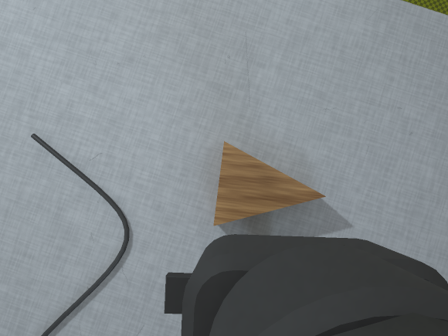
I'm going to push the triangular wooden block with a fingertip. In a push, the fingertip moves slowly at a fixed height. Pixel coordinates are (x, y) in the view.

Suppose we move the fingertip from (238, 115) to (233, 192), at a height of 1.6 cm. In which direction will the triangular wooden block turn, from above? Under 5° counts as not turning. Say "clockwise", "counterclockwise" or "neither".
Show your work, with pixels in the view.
In the view, it goes mostly down.
The center of mass is at (253, 187).
The push's line passes left of the center of mass.
Pushing down, left of the center of mass, turns it counterclockwise.
Answer: counterclockwise
